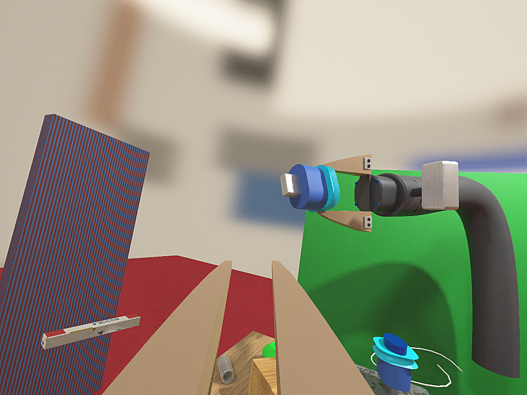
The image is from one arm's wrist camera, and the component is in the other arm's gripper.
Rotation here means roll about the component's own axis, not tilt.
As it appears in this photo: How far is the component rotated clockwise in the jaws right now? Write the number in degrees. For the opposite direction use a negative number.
-18
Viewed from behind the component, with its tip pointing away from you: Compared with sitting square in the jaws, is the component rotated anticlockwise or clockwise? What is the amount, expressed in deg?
clockwise, 18°
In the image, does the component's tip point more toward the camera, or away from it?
toward
